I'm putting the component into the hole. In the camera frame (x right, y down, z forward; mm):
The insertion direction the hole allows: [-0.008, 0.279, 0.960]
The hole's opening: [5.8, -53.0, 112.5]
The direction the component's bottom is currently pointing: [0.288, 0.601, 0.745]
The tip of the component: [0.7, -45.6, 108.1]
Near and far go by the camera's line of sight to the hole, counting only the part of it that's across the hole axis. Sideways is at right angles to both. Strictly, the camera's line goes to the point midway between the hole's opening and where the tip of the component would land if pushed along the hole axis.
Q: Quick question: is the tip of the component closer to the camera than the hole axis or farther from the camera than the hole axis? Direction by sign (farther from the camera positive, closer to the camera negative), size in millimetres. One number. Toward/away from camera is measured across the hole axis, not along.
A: -8.6
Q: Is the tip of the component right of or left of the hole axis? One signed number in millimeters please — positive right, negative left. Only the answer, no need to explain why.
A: -4.7
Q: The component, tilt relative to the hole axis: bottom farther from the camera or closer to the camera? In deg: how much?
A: 22° closer
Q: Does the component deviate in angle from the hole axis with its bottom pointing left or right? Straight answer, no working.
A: Right
